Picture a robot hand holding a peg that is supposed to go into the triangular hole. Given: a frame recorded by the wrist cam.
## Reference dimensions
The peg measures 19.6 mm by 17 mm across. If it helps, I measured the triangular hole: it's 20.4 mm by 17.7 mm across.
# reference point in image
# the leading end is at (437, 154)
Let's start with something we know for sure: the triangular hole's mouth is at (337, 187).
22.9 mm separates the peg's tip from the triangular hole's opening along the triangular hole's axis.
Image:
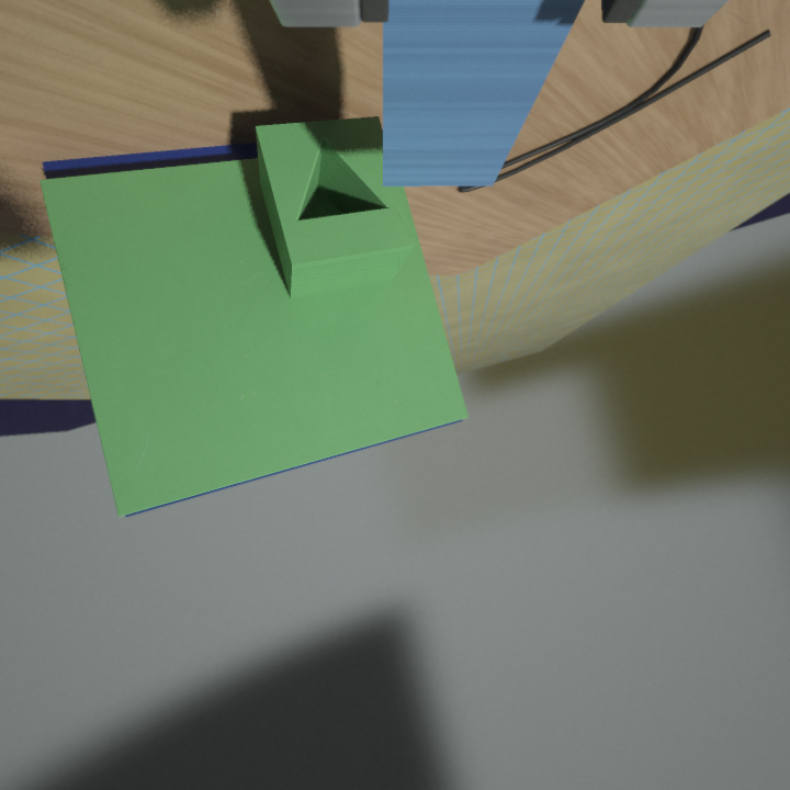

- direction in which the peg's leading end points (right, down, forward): [-0.03, 0.02, 1.00]
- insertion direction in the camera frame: [-0.24, 0.12, 0.96]
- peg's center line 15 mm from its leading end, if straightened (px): (471, 89)
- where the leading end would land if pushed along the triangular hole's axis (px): (404, 218)

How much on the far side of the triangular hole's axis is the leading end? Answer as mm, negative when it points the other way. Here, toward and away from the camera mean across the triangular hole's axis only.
-1

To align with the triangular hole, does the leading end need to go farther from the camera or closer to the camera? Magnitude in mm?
1 mm farther

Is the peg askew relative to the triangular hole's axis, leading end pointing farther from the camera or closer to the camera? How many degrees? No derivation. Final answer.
9° farther

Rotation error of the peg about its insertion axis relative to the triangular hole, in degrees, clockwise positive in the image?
+14

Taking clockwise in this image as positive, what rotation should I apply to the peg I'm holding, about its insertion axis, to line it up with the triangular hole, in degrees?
-14°
